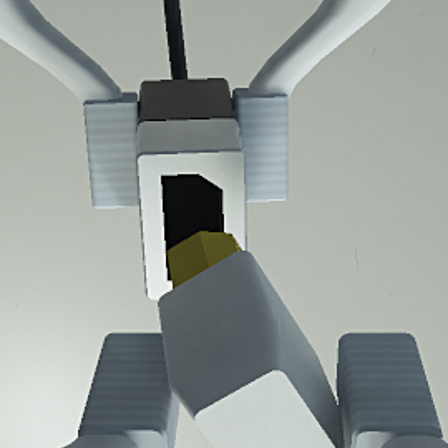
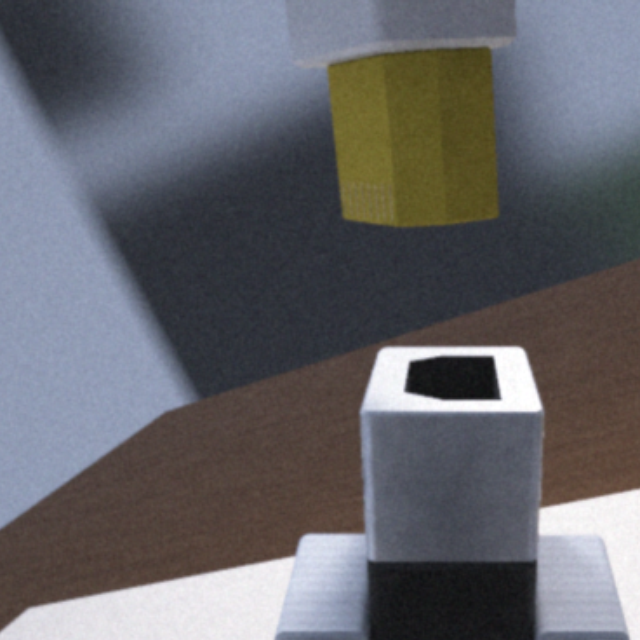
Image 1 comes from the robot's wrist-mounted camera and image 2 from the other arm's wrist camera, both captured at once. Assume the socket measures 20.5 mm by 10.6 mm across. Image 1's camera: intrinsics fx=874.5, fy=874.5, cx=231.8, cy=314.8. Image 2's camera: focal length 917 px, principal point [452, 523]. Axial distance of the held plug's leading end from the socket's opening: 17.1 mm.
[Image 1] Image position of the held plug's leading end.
[225, 281]
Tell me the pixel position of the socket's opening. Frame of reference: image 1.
[194, 228]
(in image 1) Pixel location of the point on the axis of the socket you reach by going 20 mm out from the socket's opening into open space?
[198, 282]
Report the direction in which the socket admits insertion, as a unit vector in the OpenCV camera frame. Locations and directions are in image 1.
[-0.07, -0.51, 0.86]
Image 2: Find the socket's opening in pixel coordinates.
[452, 375]
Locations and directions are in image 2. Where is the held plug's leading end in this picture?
[411, 217]
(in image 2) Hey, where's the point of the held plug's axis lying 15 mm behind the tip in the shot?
[398, 63]
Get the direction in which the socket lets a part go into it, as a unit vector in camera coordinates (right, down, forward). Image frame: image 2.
[0.00, 0.92, 0.40]
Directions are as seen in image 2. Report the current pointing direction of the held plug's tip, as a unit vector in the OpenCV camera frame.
[0.07, 0.91, 0.41]
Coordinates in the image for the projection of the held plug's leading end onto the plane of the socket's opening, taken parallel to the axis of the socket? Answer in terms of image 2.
[413, 372]
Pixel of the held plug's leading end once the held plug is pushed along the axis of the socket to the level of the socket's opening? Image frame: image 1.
[219, 235]
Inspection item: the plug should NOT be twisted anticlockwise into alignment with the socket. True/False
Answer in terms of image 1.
True
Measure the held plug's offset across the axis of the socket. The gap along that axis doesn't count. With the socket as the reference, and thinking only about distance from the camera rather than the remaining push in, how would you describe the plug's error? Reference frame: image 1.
Further from the camera than the target
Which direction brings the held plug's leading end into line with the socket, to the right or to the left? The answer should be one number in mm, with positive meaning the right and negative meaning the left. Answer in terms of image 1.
-4.3
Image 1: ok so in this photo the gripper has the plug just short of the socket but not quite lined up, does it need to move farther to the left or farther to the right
farther to the left
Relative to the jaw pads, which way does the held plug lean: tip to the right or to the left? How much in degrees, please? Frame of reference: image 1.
Left, 10°
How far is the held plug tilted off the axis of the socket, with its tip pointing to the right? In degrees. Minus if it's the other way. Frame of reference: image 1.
-4
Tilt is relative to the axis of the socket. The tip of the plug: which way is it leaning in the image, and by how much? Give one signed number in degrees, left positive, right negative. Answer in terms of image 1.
4°
